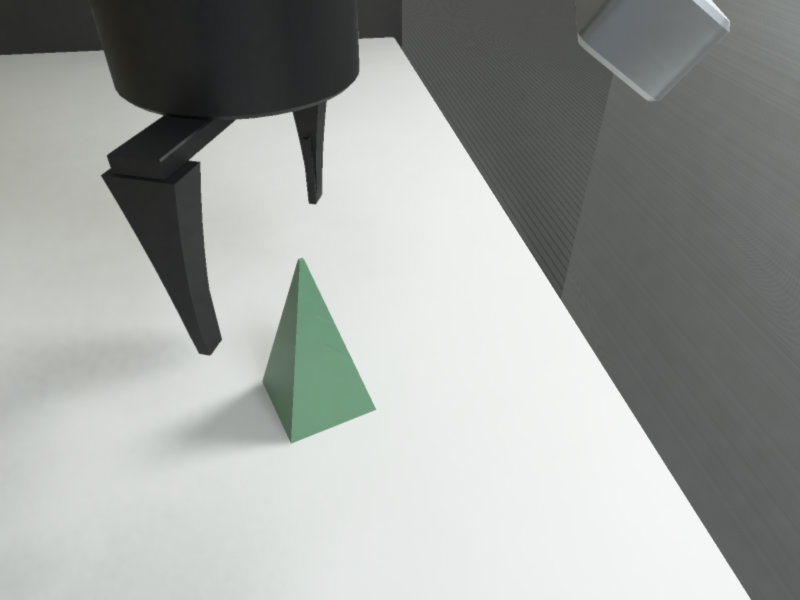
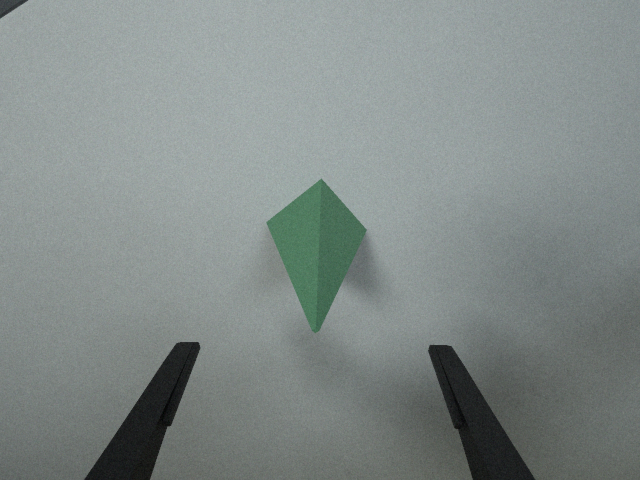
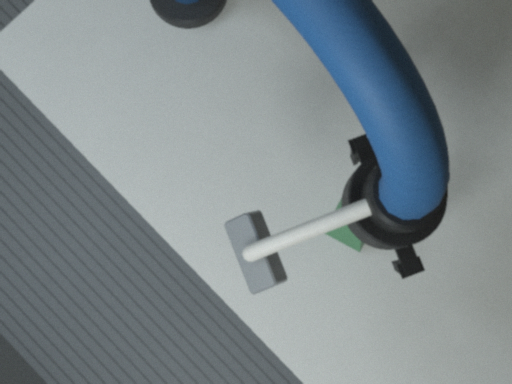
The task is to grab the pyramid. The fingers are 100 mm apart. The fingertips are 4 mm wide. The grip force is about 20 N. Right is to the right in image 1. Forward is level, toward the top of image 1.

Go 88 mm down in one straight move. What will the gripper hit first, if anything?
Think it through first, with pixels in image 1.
Path of the gripper's tip: [272, 261] to [294, 398]
Height above the table: 81 mm to -7 mm
After 71 mm, the body of the gripper hits the pyramid at [298, 260].
Answer: The pyramid
